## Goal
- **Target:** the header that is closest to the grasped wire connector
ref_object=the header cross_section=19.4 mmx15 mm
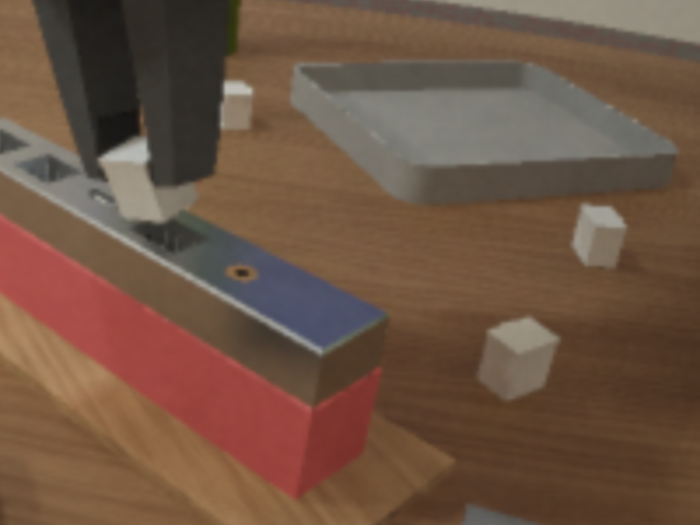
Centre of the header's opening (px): [169, 233]
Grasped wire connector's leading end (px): [160, 208]
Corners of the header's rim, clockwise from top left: [127, 228], [165, 214], [211, 239], [173, 254]
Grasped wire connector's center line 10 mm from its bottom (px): [149, 178]
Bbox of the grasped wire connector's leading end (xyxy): [122, 194, 199, 223]
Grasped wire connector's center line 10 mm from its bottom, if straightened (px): [162, 177]
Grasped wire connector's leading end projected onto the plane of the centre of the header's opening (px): [159, 224]

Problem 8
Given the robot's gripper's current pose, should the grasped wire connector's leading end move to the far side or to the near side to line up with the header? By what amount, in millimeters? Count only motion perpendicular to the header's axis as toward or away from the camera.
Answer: 5.7 mm to the near side

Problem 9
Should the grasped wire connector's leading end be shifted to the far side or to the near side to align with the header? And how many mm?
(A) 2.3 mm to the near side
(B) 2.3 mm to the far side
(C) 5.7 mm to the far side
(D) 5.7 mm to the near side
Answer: D

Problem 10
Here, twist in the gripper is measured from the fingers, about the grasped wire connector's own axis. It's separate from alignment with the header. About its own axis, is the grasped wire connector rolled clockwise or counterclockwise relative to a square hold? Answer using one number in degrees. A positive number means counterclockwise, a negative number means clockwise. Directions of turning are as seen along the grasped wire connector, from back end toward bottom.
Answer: 0
